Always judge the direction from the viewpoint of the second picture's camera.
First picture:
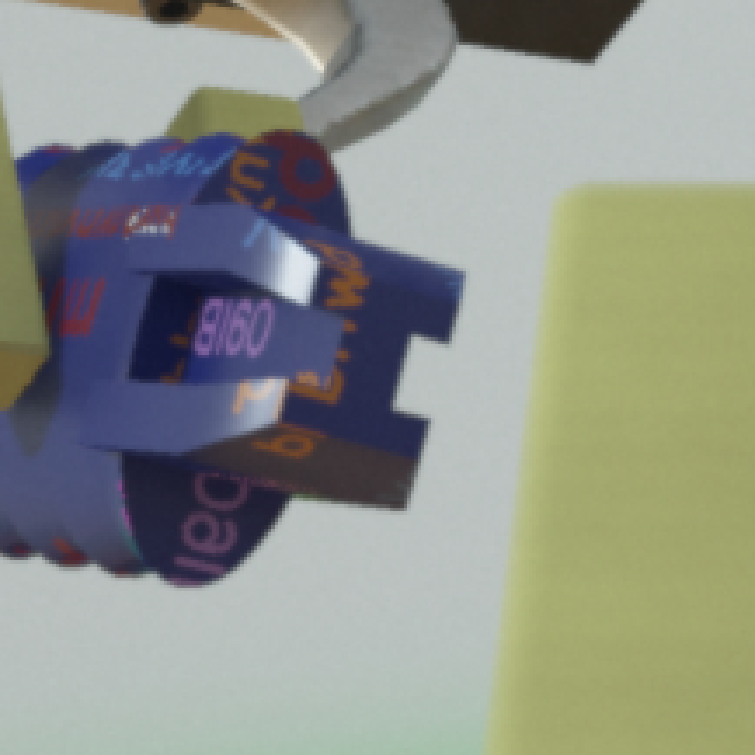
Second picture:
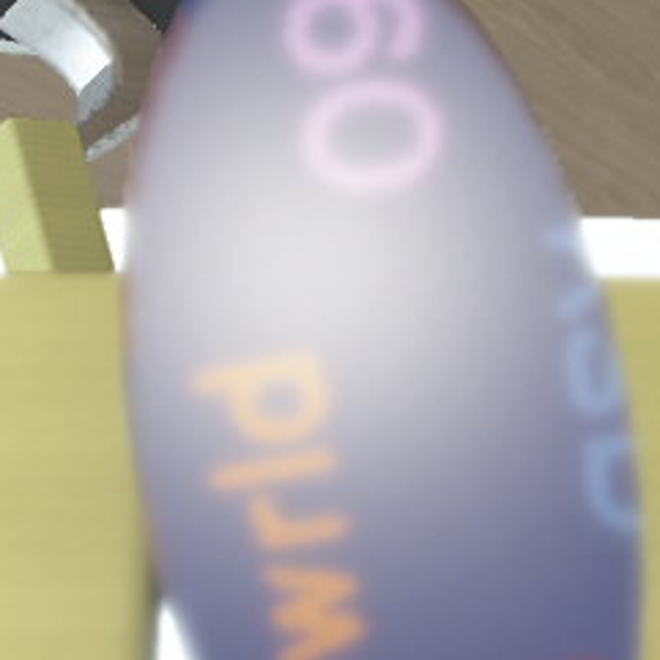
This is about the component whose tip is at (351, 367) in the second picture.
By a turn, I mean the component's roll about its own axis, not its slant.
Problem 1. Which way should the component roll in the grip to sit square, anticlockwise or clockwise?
Clockwise
